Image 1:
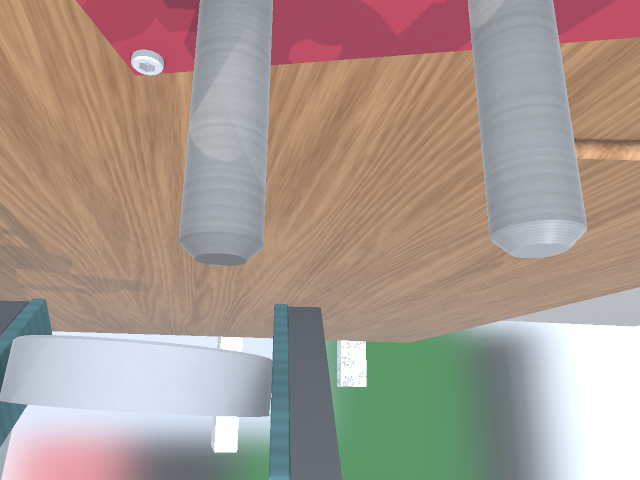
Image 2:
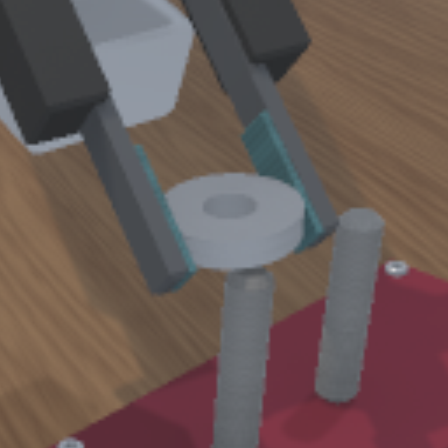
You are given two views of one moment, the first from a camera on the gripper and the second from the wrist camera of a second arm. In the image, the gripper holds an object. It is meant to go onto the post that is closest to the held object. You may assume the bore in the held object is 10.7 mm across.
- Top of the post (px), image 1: (220, 260)
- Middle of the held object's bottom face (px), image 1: (152, 351)
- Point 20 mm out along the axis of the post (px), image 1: (209, 435)
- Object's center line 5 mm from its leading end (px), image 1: (145, 395)
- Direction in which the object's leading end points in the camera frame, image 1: [0.06, -0.95, 0.29]
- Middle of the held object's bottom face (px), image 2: (229, 234)
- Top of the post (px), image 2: (250, 270)
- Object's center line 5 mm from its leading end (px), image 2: (229, 211)
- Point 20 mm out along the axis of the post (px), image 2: (258, 180)
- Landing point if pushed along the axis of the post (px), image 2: (225, 282)
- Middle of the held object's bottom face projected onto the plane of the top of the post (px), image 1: (161, 261)
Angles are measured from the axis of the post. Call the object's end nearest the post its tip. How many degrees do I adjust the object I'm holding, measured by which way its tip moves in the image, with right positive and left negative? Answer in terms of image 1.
-3.3°
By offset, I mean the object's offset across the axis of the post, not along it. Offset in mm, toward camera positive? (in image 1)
-3 mm
